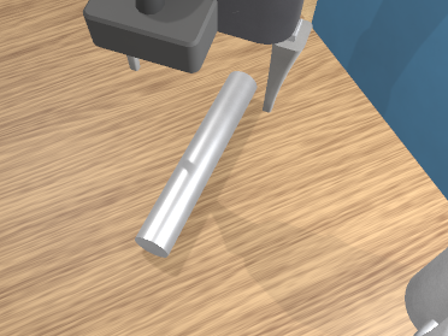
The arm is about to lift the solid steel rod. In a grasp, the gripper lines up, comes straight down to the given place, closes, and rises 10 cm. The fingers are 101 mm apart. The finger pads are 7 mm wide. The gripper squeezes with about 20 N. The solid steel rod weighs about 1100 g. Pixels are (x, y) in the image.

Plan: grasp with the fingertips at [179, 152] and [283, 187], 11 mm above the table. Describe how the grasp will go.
It's held firmly, and lifts cleanly.
